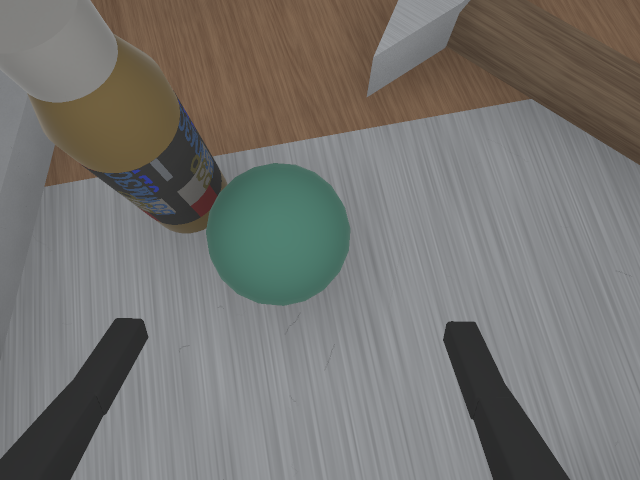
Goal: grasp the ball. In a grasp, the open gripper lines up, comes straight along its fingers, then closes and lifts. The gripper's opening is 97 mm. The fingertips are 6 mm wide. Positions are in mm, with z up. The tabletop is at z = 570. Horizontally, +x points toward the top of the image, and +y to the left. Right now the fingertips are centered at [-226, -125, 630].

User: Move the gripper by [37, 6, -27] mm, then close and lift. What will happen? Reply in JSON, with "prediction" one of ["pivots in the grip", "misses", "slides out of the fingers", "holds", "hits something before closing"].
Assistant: {"prediction": "holds"}

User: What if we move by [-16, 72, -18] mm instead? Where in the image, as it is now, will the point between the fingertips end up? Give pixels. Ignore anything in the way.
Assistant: [97, 378]

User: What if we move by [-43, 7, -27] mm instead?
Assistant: [278, 455]
